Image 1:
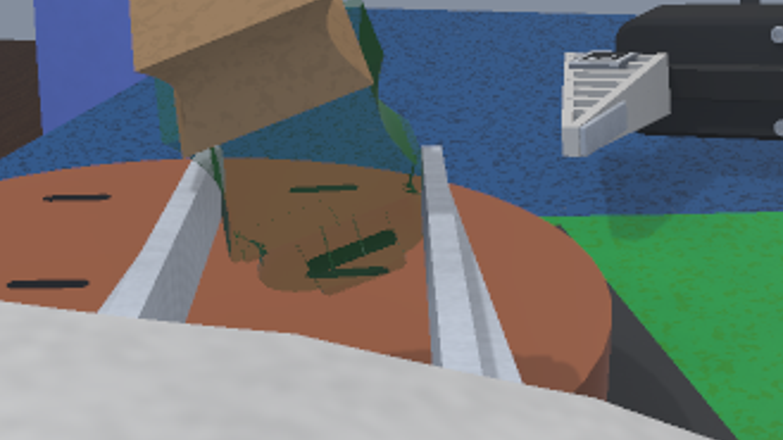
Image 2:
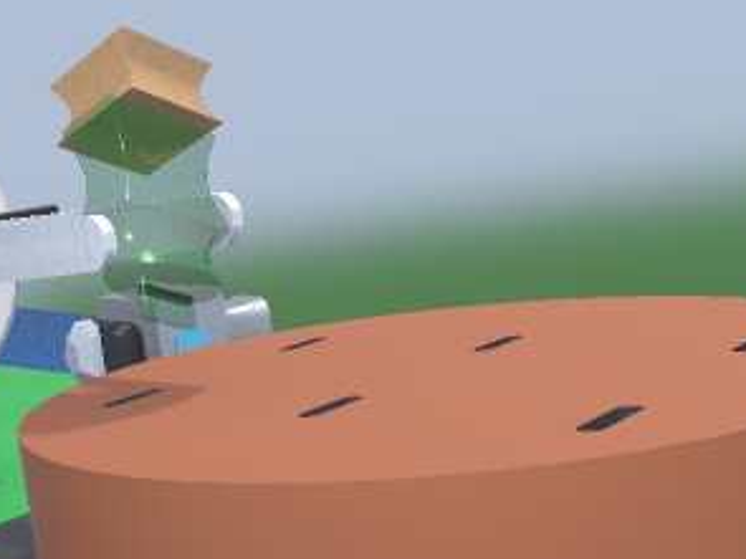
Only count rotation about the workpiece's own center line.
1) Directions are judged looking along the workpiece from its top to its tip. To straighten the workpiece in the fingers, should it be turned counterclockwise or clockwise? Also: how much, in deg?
13.5 degrees clockwise

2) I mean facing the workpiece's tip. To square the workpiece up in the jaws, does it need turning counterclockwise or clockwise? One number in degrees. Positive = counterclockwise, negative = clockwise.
13.5

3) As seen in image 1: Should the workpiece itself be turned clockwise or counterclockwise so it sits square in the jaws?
Clockwise
